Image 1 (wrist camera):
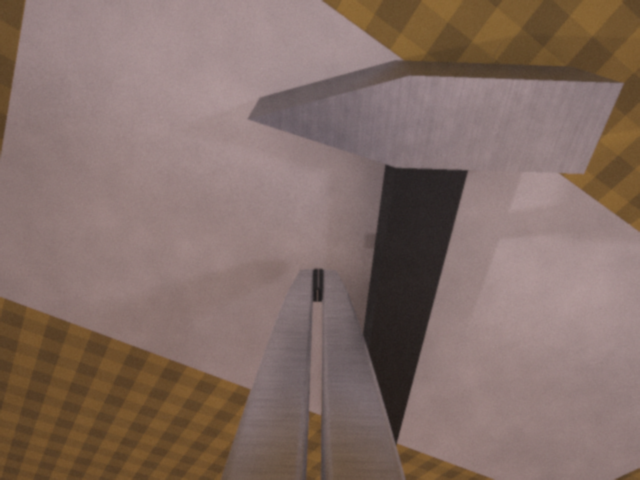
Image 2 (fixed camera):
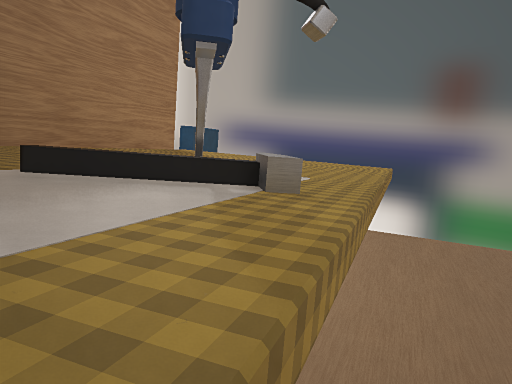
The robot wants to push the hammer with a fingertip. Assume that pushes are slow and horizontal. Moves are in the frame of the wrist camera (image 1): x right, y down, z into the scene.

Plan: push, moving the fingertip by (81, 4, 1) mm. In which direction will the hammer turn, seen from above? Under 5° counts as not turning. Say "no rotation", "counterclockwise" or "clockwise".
counterclockwise

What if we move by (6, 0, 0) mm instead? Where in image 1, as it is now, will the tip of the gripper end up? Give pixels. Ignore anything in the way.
(331, 274)

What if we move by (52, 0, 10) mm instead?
(424, 272)
